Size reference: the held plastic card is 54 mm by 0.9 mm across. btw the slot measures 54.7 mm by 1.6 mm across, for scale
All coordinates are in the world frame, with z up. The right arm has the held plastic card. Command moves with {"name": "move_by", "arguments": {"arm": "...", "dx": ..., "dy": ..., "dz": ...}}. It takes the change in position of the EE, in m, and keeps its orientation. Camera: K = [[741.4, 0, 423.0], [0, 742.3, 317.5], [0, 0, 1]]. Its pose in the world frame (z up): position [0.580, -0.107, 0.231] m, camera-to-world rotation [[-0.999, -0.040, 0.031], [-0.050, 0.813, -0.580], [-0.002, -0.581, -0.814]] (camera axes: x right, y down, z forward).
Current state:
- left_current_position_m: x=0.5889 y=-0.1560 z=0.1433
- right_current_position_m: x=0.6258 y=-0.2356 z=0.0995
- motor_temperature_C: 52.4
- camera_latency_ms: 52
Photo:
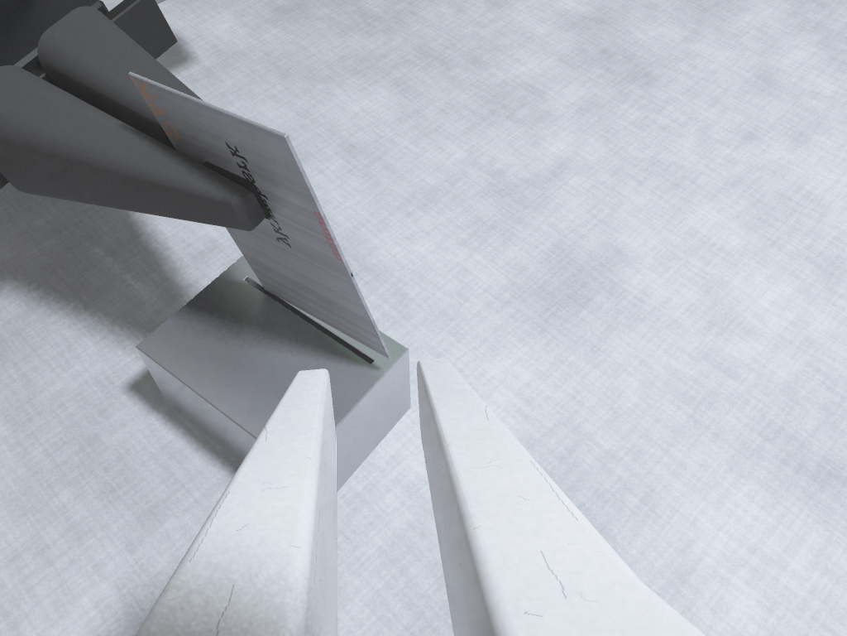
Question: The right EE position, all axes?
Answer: x=0.6258 y=-0.2356 z=0.0995
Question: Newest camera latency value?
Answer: 52 ms
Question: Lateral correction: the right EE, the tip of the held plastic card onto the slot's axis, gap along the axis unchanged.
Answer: {"name": "move_by", "arguments": {"arm": "right", "dx": 0.0069, "dy": -0.0042, "dz": 0.0000}}
